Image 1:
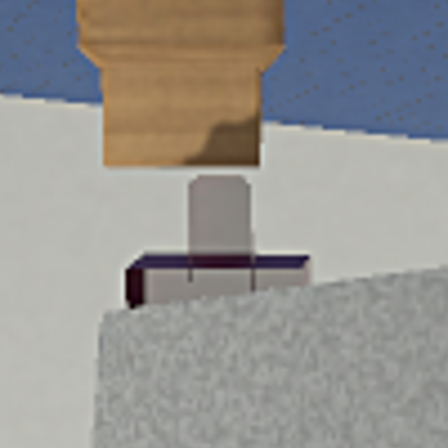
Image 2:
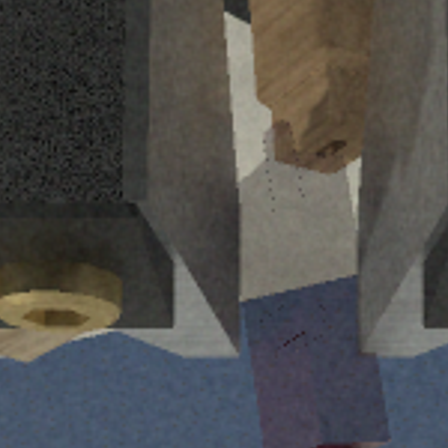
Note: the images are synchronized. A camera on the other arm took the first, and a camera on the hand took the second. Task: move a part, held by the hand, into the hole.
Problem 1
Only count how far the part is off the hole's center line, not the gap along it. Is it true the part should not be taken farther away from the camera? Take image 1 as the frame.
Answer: No
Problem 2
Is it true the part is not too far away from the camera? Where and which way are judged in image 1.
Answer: Yes
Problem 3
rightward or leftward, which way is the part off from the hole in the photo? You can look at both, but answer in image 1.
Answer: rightward
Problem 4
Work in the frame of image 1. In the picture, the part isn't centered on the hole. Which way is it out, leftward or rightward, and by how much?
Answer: Rightward, 2 mm
